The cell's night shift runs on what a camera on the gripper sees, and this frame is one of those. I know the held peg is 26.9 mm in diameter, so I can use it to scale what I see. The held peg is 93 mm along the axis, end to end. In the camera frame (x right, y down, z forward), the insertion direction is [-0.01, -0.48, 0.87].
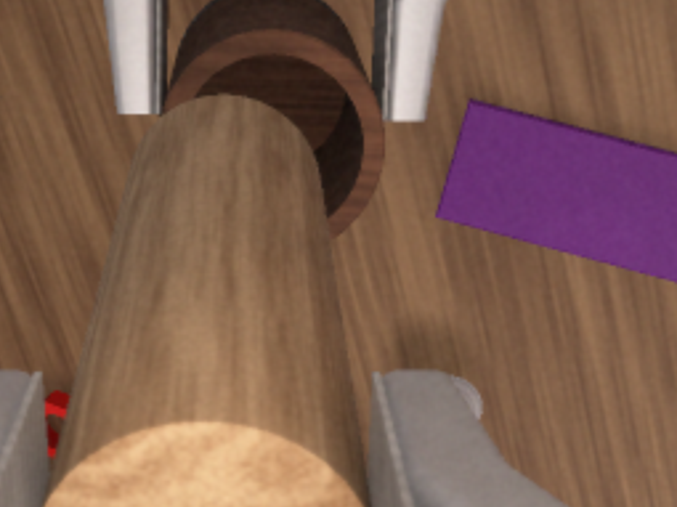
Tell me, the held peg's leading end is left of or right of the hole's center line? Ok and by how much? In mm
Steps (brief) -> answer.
Tip at (224, 192), hole at (271, 149)
Gap along the axis ≈ 15.6 mm
Pushed straight in, it lands at (225, 162)
Its miss has a component of 45.7 px left
Scale that way ≈ 6.69 px/mm
Offset = 45.7 / 6.69 = 6.8 mm
Final answer: left, 6.8 mm

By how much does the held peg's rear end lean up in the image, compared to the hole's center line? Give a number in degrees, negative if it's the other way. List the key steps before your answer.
Tip at (224, 192)
50 mm back along its center line: (216, 342)
If it were straight, that would be at (217, 327)
The difference has a component of 14.8 px down in the image
At about 8.82 px/mm, that's 14.8 / 8.82 = 1.7 mm
Its rear end leans asin(1.7 / 50) = 2° that way, so its tip points up in the image
Final answer: -2

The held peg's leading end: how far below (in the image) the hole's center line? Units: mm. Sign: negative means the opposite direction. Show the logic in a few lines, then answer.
Tip at (224, 192), hole at (271, 149)
Gap along the axis ≈ 15.6 mm
Pushed straight in, it lands at (225, 162)
Its miss has a component of 13.5 px down in the image
Scale that way ≈ 6.69 px/mm
Offset = 13.5 / 6.69 = 2.0 mm
Final answer: 2.0
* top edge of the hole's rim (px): (272, 53)
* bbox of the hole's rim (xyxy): [180, 54, 363, 237]
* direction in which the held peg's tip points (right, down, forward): [0.00, -0.51, 0.86]
